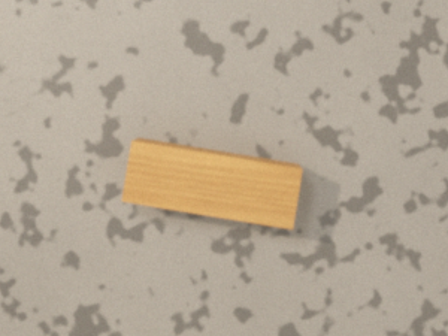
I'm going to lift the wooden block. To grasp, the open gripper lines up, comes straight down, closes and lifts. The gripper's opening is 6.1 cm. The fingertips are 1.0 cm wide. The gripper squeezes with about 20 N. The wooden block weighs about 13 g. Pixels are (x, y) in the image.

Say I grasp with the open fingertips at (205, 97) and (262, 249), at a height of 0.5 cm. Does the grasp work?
Yes.
